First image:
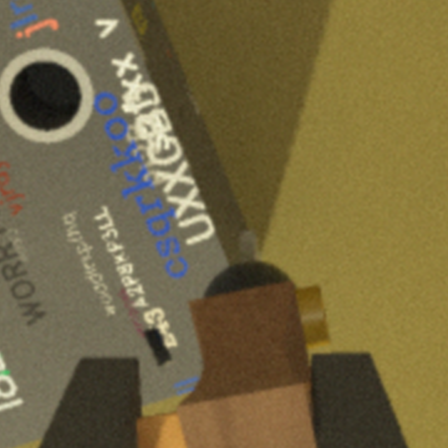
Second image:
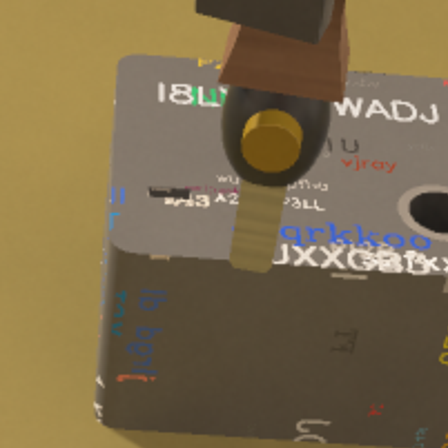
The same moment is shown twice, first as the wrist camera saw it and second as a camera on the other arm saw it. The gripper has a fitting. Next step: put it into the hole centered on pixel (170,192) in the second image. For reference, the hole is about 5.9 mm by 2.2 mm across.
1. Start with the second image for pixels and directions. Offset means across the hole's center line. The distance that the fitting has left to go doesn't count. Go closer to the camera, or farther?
Farther.
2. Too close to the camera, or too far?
Too close.
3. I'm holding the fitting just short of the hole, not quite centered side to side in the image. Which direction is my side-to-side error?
Rightward.
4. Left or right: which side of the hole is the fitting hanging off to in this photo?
right
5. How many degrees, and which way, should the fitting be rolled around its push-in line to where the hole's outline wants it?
8° counterclockwise.
